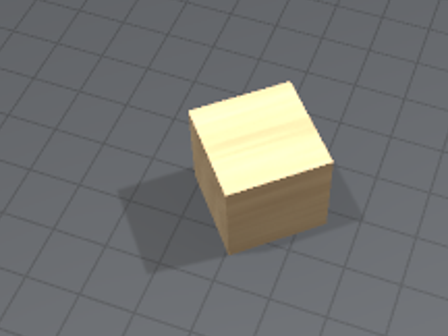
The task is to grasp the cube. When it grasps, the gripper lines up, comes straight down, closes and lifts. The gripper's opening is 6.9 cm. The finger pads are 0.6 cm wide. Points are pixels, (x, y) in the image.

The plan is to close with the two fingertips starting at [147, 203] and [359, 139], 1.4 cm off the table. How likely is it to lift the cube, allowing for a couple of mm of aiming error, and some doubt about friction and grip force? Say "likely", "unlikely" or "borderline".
likely
